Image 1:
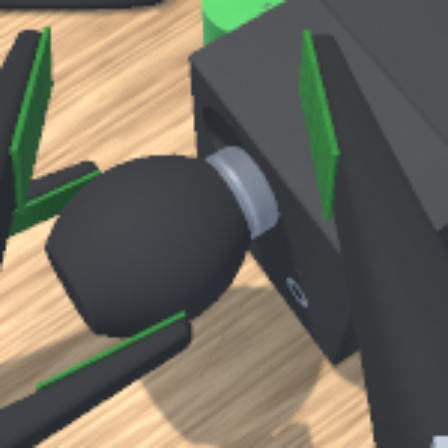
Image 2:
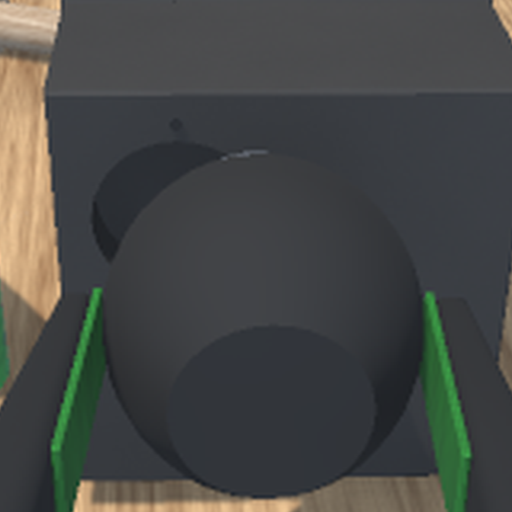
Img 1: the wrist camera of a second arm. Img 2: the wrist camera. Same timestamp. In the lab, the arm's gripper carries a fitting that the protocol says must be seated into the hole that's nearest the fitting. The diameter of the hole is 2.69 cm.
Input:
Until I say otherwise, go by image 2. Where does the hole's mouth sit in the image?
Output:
(178, 221)

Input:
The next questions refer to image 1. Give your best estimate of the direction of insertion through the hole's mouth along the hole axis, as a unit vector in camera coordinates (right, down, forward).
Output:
[0.84, -0.49, 0.23]

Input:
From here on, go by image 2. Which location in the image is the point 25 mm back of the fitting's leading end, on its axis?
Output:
(260, 298)

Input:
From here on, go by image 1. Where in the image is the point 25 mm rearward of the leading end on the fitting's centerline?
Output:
(170, 232)

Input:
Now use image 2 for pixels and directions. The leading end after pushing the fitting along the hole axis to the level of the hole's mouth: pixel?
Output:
(252, 217)

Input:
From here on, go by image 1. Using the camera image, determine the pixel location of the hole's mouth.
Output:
(230, 150)

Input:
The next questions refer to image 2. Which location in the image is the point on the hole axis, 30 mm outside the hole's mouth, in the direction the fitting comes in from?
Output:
(177, 326)

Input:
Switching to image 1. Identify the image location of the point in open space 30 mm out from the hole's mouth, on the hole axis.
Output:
(132, 209)

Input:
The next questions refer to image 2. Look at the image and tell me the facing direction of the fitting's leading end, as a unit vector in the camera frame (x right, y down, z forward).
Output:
[-0.04, -0.54, 0.84]

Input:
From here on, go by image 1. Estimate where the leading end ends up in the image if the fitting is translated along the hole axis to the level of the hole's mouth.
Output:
(255, 183)

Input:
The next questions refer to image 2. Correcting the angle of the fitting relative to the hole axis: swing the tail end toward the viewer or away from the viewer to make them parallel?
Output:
Away

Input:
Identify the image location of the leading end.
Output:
(253, 220)

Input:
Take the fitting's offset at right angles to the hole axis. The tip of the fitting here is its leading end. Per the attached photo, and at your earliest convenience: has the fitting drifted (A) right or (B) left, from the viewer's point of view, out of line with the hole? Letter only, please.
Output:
A

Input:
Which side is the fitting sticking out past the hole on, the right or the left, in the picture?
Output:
right

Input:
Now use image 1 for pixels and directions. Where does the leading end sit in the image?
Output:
(253, 184)

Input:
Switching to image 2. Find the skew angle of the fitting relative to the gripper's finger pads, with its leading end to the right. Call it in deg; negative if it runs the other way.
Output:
-3
